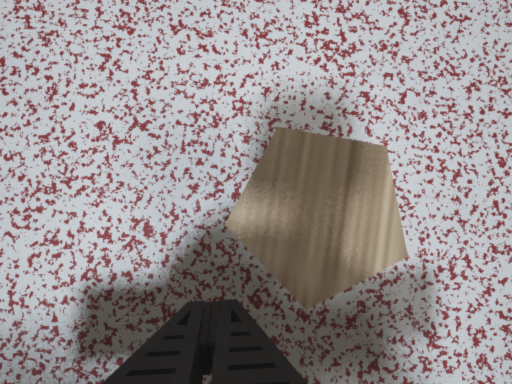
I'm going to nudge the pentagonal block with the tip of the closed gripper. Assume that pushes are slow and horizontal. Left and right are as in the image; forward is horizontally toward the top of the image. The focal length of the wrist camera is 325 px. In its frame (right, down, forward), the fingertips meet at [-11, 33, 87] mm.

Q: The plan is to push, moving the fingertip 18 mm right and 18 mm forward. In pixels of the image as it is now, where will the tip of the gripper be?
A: [279, 245]

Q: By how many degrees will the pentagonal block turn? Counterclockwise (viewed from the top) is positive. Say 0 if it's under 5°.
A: 0

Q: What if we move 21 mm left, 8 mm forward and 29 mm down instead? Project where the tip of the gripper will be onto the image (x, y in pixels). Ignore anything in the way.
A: [164, 271]

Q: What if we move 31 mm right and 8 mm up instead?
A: [338, 322]

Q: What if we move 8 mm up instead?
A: [210, 323]

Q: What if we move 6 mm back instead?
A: [211, 340]

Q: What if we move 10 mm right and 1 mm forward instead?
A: [250, 309]

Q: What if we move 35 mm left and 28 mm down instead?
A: [120, 295]

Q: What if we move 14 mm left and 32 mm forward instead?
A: [165, 196]
